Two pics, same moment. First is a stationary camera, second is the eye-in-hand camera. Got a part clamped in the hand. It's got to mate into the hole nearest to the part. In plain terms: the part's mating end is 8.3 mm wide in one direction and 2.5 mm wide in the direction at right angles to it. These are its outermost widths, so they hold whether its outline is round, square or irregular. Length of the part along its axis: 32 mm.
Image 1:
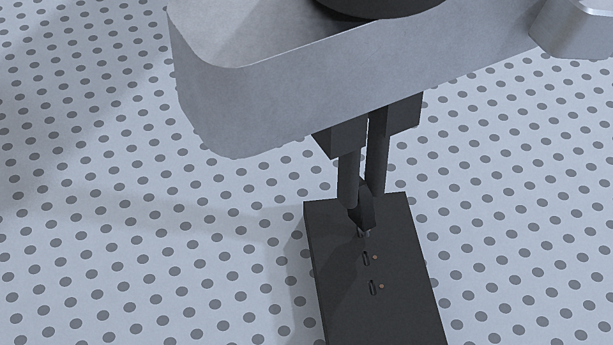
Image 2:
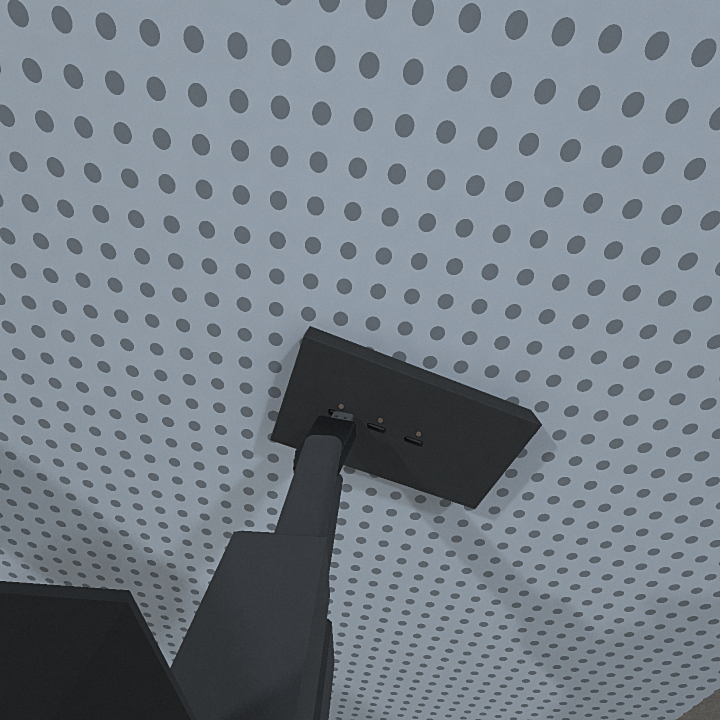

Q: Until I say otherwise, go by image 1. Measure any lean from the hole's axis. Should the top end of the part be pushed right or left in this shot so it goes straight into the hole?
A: Right.
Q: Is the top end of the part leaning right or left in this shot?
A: Left.
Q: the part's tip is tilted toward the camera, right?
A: yes
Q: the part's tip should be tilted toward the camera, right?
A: no
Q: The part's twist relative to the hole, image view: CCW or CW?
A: CCW
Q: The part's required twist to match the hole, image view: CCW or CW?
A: CW
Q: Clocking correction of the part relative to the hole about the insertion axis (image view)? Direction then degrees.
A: CW 21 deg
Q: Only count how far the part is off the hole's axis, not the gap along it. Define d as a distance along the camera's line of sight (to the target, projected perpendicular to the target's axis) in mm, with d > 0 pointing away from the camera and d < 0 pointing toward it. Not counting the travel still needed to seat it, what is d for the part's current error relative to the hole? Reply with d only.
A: -1.7
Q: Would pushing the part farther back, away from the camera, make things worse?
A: No
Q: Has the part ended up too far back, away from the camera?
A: No
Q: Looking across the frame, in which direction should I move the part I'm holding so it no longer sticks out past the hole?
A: To the left.
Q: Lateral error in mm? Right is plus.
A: 2.0 mm
